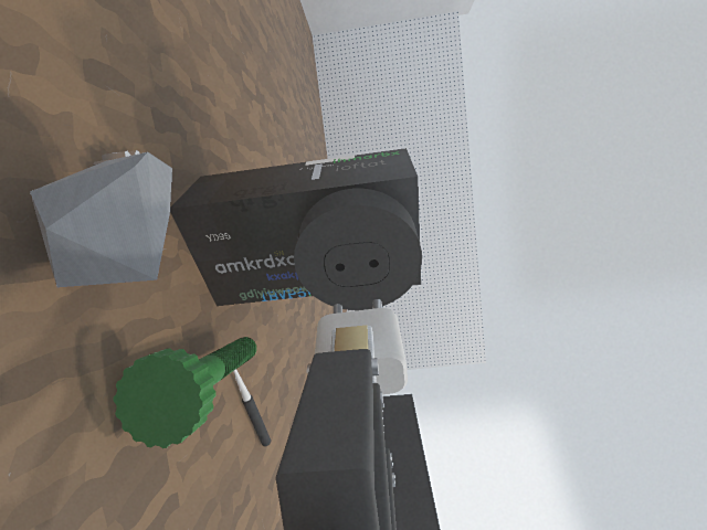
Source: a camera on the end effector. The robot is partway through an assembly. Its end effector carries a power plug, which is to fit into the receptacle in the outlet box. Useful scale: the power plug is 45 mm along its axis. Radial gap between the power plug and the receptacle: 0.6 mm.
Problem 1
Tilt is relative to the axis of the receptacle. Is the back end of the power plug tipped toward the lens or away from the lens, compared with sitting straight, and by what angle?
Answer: Toward the lens, 3.9°
